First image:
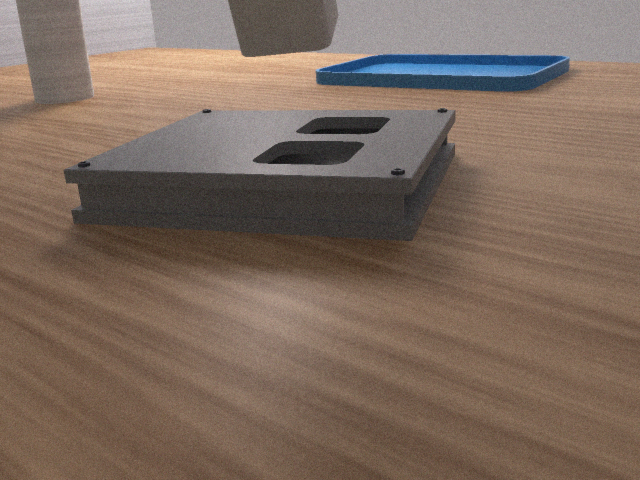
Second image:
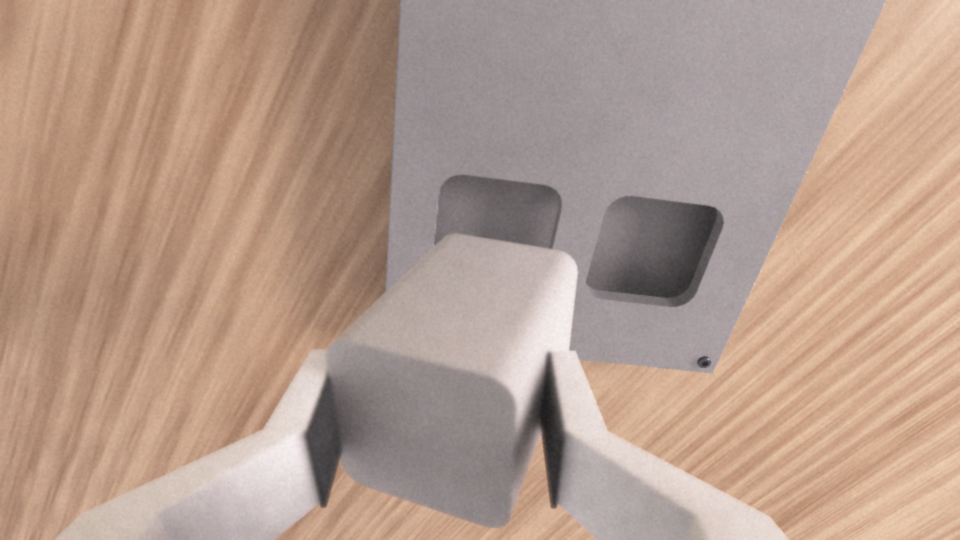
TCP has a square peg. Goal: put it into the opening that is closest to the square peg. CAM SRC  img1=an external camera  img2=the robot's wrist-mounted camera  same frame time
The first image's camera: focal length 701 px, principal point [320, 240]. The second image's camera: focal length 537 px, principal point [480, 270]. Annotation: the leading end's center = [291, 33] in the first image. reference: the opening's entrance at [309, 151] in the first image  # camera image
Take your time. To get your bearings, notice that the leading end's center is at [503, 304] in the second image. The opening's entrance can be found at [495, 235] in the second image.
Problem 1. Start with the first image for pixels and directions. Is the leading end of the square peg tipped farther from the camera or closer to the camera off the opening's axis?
Farther
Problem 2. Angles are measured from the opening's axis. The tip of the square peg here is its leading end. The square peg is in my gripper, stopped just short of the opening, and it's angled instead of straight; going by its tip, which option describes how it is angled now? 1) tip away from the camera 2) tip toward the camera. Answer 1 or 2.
1
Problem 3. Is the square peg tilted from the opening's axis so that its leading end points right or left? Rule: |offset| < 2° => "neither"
Right
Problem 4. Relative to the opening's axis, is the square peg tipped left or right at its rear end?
Left
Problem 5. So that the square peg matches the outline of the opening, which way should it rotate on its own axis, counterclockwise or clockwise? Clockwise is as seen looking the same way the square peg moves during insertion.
Clockwise
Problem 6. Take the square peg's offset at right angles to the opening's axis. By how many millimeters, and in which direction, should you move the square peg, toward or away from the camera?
2 mm toward the camera
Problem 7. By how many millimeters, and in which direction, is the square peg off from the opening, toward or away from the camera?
2 mm away from the camera
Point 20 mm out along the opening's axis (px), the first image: [306, 99]
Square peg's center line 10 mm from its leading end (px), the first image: [285, 7]
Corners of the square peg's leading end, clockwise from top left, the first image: [257, 19], [339, 10], [329, 49], [239, 58]
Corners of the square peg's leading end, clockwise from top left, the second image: [438, 230], [579, 253], [565, 376], [441, 346]
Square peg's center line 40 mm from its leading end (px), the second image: [431, 417]
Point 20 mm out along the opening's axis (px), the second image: [496, 268]
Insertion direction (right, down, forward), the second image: [0.00, -0.51, 0.86]
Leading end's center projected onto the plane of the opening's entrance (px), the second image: [498, 223]
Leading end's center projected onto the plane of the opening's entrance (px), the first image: [299, 151]
